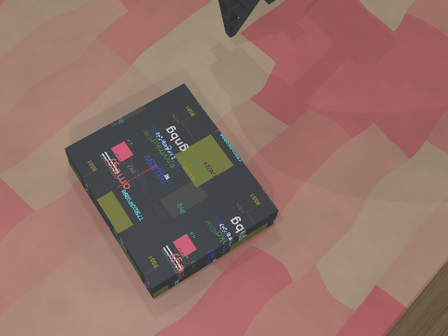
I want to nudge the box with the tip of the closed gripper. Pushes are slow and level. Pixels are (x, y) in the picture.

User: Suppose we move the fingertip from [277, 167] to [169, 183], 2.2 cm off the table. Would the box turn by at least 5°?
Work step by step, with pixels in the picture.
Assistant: In the picture, it goes mostly left.
The center of mass is at [169, 186].
The push's line passes through the center of mass.
Pushing left, through the center of mass, slides it with almost no turn.
Answer: No
